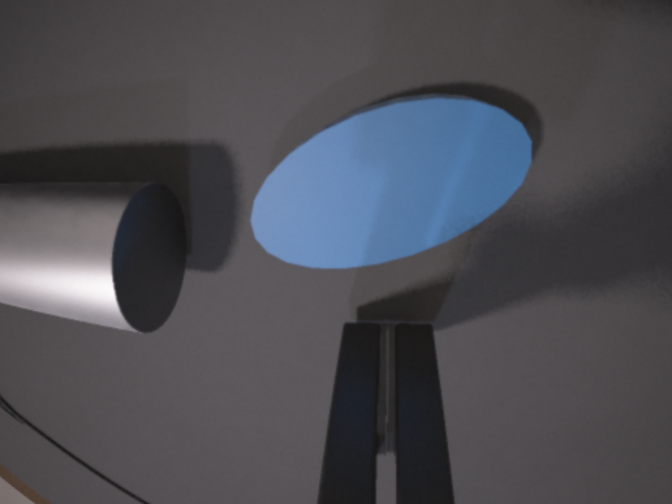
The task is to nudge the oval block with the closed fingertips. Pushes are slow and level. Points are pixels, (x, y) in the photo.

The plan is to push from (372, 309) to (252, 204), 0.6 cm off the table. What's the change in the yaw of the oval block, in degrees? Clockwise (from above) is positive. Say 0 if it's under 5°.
32
